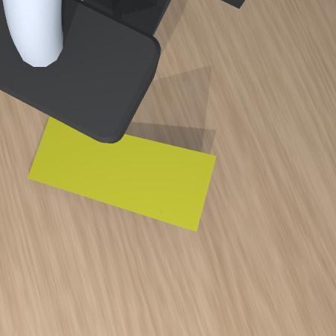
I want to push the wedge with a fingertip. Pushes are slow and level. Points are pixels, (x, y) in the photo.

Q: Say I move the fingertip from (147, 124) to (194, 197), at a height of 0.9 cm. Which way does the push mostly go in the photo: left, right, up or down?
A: down

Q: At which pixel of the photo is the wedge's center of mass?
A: (137, 176)

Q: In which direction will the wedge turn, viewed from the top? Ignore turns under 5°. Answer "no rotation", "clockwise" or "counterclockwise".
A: clockwise
